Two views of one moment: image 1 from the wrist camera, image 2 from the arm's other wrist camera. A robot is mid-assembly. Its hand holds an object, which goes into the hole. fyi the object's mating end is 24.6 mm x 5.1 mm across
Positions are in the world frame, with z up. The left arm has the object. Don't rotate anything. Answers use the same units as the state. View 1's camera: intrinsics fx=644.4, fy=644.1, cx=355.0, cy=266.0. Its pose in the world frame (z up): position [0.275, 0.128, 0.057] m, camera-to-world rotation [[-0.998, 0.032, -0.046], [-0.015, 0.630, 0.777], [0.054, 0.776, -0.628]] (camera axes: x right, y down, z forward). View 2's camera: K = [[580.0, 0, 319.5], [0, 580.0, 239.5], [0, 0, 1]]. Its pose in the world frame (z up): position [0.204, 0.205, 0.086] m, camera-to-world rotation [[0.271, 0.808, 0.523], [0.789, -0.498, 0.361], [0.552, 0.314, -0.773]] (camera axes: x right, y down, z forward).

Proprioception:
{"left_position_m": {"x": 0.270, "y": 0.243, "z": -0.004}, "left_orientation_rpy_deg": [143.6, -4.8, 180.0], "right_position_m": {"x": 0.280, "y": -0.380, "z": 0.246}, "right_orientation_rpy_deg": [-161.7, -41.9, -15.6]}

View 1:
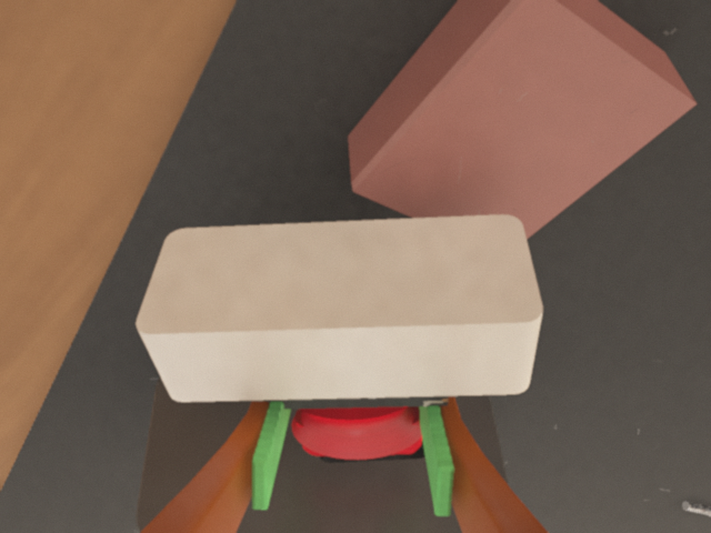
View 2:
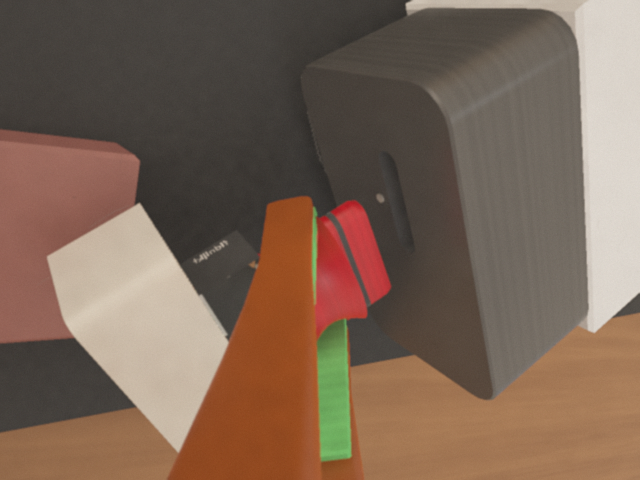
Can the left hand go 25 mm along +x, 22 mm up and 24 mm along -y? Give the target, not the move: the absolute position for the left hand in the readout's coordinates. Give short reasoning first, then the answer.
Now at {"x": 0.270, "y": 0.243, "z": -0.004}
Move by {"x": 0.025, "y": -0.024, "z": 0.022}
x: 0.270 + 0.025 = 0.295
y: 0.243 - 0.024 = 0.219
z: -0.004 + 0.022 = 0.018
Answer: {"x": 0.295, "y": 0.219, "z": 0.018}
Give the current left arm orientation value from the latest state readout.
[143.6, -4.8, 180.0]
